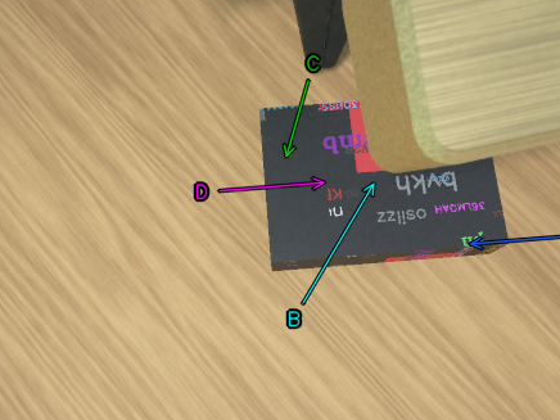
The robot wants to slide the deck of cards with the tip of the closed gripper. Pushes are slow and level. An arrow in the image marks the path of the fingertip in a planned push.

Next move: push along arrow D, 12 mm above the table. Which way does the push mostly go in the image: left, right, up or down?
right

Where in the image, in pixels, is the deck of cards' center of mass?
(375, 181)

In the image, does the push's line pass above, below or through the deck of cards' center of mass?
Through it

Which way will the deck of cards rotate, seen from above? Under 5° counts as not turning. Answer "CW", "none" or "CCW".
none
